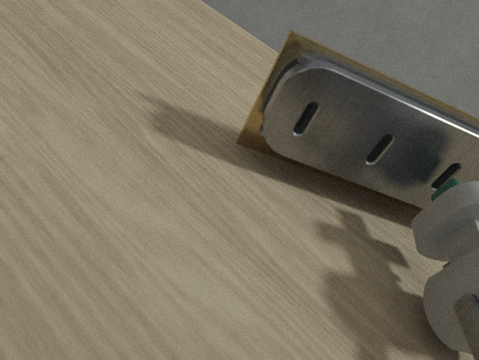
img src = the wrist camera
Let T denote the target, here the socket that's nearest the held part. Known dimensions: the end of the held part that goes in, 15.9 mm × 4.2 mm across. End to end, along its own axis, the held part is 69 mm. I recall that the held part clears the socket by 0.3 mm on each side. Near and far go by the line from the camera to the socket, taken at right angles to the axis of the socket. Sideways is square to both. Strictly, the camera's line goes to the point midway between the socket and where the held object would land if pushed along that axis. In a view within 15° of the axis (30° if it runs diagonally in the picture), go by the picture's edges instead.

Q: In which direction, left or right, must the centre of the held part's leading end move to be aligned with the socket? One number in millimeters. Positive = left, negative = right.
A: -3.6
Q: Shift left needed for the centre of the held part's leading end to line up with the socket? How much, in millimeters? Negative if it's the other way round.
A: -3.6
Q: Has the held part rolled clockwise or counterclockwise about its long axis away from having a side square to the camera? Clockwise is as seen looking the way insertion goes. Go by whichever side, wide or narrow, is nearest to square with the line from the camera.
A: Counterclockwise
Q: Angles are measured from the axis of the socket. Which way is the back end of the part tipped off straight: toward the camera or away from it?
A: The back end is tipped away from the camera.
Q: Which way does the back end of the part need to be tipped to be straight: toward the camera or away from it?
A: The back end needs to be tipped toward the camera.
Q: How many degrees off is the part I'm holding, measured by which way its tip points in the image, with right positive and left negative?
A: 8°
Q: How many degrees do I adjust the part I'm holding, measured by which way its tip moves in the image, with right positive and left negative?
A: -8°
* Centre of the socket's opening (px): (445,177)
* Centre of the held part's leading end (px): (444,188)
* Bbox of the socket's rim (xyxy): [431, 164, 460, 189]
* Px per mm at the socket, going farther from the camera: 1.5
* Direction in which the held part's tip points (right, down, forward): [0.11, -0.69, 0.72]
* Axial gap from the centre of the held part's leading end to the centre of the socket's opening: 6.8 mm
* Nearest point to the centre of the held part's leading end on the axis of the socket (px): (452,185)
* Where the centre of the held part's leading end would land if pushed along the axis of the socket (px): (437,179)
